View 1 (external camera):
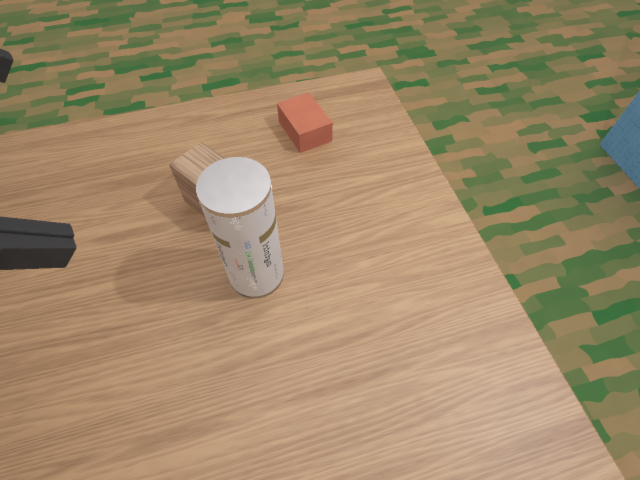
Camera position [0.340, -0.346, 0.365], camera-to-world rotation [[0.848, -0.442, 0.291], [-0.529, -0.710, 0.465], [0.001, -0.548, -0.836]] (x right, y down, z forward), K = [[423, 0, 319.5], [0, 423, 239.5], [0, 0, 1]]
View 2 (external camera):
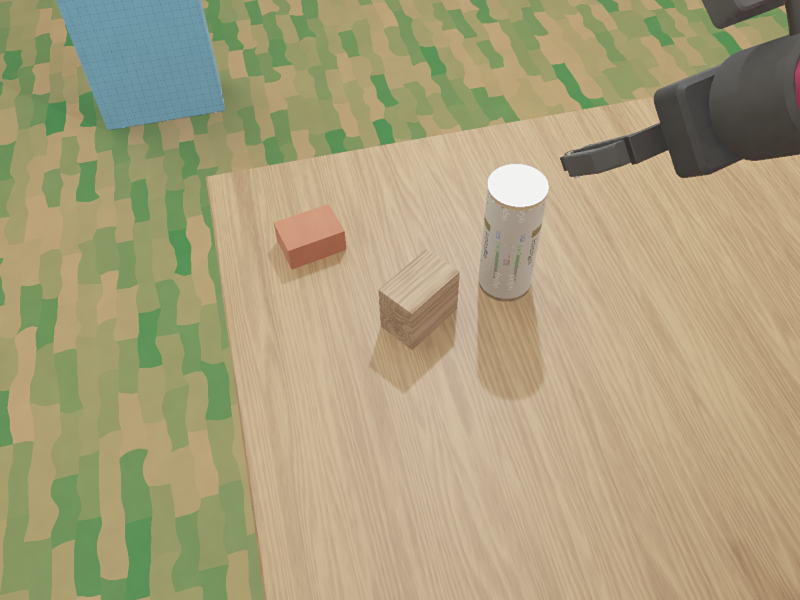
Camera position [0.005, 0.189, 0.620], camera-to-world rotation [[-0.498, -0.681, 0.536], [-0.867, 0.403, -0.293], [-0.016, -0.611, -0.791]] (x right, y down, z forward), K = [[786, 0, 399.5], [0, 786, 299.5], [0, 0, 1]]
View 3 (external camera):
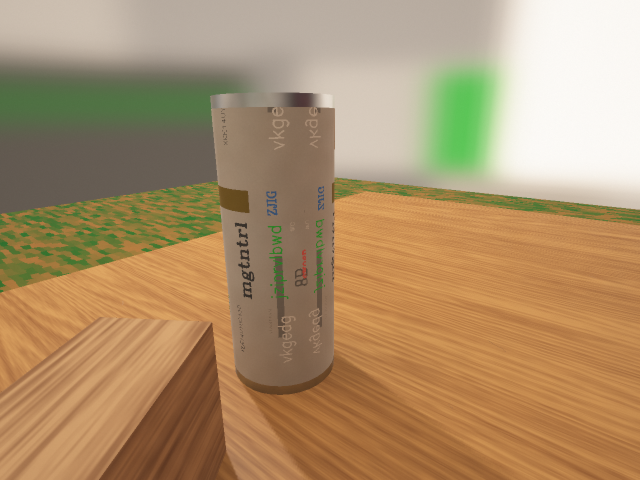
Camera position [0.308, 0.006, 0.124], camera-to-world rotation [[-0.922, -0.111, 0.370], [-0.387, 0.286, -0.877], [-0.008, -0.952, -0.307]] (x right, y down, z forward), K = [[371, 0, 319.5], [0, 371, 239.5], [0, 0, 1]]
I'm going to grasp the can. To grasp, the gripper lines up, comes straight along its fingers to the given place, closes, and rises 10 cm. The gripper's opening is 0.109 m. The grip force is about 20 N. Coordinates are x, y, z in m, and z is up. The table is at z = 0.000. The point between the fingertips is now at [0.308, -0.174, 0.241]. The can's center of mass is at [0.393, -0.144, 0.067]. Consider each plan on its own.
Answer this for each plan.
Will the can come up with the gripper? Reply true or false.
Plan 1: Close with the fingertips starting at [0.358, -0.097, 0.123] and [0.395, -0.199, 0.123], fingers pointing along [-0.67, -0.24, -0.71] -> true
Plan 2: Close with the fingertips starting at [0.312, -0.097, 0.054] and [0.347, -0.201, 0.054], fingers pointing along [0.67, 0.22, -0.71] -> false
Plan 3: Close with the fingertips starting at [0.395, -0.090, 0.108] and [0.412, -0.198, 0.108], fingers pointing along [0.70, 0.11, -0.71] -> true
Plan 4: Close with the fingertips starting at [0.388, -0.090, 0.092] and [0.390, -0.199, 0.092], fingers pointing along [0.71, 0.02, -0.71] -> true
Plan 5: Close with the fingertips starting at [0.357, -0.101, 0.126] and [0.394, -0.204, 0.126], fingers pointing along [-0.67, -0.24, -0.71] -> true
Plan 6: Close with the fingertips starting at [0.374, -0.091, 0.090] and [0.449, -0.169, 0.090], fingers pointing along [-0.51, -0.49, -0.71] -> false
